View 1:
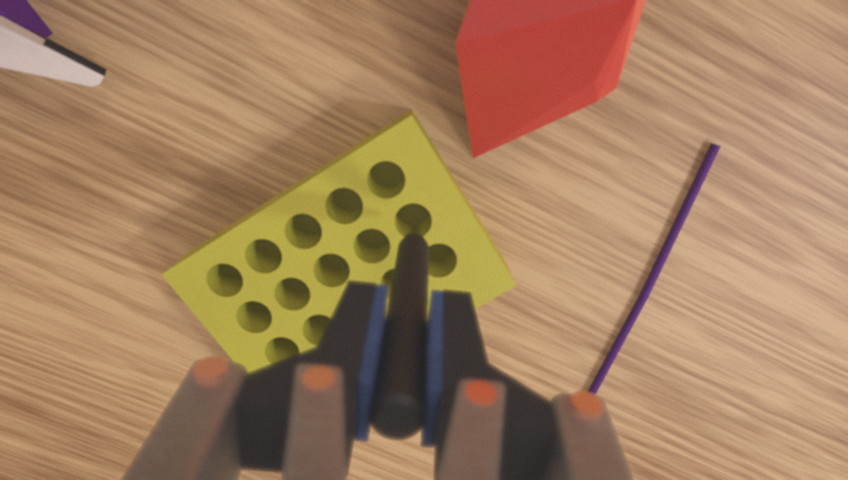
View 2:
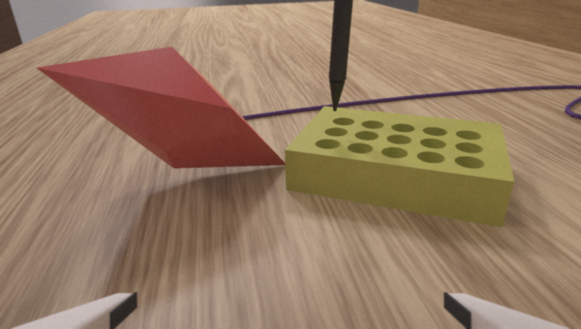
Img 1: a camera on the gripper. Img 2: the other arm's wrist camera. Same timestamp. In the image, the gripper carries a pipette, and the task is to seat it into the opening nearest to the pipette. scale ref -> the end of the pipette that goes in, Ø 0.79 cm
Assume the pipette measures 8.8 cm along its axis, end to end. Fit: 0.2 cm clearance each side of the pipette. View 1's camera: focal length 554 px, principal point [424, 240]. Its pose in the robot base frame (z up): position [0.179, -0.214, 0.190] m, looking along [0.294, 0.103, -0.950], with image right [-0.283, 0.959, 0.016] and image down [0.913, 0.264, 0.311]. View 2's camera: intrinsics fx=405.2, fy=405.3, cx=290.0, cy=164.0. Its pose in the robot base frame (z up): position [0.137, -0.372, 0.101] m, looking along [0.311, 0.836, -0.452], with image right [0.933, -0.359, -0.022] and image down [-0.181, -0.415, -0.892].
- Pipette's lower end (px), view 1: [415, 229]
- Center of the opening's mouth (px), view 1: [413, 221]
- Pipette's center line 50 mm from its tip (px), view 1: [407, 306]
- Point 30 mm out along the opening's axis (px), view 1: [413, 252]
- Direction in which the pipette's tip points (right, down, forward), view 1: [0.02, -0.34, 0.94]
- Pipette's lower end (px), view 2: [334, 110]
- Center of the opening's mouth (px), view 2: [336, 131]
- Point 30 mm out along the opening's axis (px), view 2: [338, 73]
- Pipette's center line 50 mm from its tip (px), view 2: [343, 3]
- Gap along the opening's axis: 11 mm
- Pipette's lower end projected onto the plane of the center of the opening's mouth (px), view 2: [334, 131]
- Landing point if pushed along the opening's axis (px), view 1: [415, 219]
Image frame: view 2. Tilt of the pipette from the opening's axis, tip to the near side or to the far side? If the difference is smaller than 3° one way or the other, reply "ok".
ok
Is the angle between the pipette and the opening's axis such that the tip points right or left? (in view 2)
Left
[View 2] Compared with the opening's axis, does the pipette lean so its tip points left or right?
Left
